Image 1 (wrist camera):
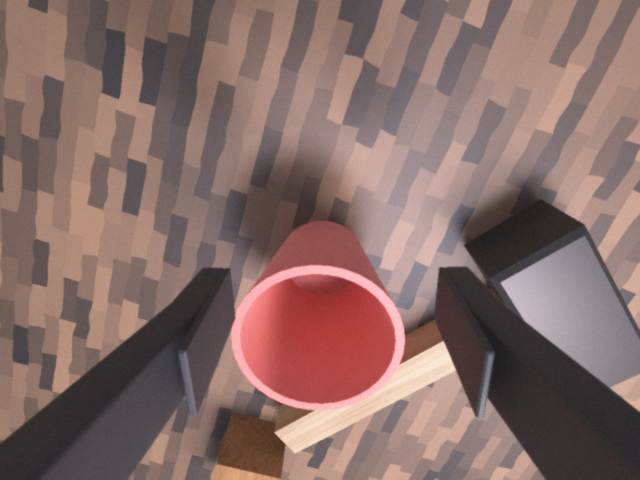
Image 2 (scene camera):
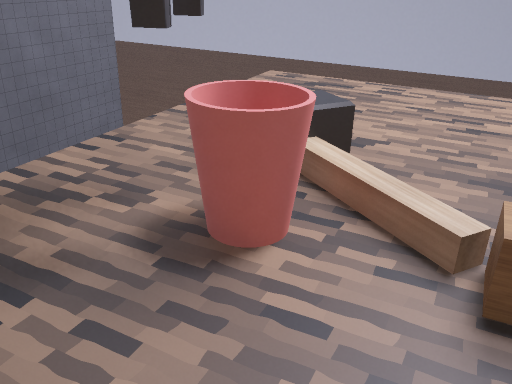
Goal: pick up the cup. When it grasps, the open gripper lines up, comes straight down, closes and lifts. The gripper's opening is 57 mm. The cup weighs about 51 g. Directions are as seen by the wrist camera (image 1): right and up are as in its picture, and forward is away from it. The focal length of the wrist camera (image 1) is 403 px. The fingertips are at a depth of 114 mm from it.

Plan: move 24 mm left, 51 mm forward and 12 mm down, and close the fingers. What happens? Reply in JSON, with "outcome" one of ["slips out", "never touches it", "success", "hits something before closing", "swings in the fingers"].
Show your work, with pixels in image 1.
Open fingertips: (201, 306) and (340, 306)
Their height above the table: 73 mm
Way in: clear.
The fingers overlap it by 7 mm from their tips.
Width at the pads: 11 mm
Once gripped, the pads press on it about 10° from head-on.
Weight: about 51 g
Center of mass: (320, 291), 32 mm horizontally from the middle of where it's gripped
The pads can hold that.
Answer: {"outcome": "success"}

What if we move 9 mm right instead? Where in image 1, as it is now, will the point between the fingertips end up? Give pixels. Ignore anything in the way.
(367, 293)

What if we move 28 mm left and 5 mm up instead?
(234, 275)

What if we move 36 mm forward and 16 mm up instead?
(330, 238)

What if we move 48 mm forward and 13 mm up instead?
(329, 244)
